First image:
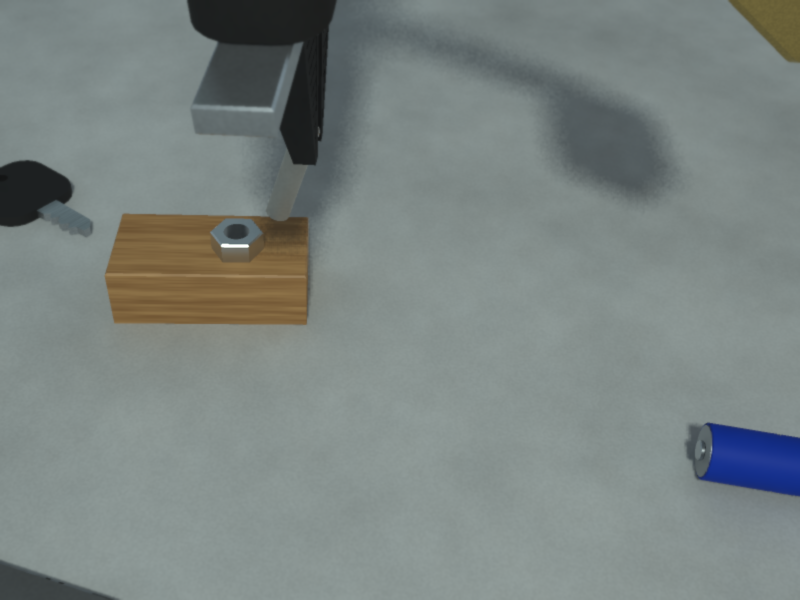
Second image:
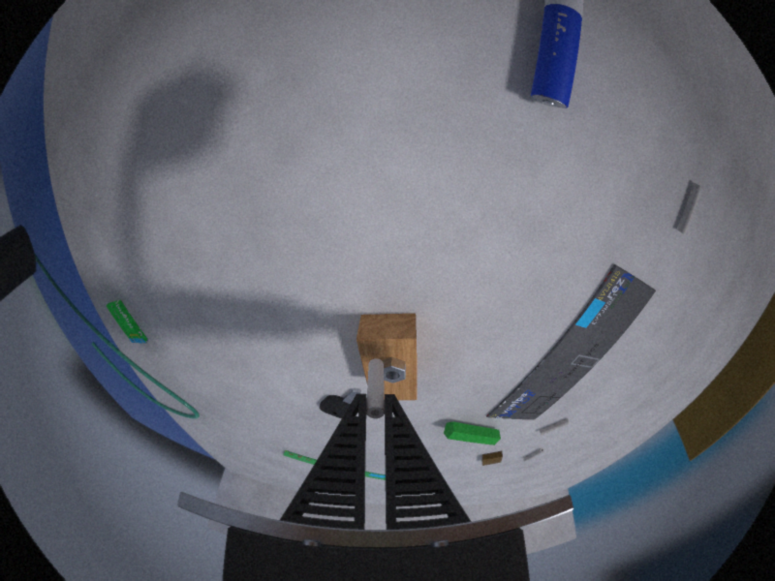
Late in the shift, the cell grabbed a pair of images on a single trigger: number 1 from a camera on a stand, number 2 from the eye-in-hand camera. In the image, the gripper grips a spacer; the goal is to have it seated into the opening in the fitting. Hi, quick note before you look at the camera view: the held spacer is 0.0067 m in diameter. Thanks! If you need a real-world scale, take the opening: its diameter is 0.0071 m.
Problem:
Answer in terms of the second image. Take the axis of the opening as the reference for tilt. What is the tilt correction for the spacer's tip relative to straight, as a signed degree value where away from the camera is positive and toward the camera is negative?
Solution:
-17°
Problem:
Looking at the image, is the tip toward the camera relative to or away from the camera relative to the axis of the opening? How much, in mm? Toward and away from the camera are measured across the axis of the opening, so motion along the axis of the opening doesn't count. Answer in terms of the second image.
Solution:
10.0 mm toward
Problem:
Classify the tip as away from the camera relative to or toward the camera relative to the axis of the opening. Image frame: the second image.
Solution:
Toward
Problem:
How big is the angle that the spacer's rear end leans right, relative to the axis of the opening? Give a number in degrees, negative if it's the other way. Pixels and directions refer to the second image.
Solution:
4
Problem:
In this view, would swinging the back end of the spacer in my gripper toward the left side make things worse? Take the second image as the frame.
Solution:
No
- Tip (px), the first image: (277, 212)
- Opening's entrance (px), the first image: (236, 231)
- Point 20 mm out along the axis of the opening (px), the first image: (232, 170)
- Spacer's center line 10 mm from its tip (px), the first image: (286, 186)
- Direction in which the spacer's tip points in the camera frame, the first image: [-0.35, 0.64, 0.69]
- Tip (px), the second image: (376, 364)
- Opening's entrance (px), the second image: (392, 375)
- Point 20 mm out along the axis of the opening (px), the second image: (390, 410)
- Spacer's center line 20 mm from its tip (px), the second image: (375, 393)
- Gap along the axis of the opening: 1.9 mm
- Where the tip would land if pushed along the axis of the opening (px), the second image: (376, 361)
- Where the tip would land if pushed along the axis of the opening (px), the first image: (277, 218)
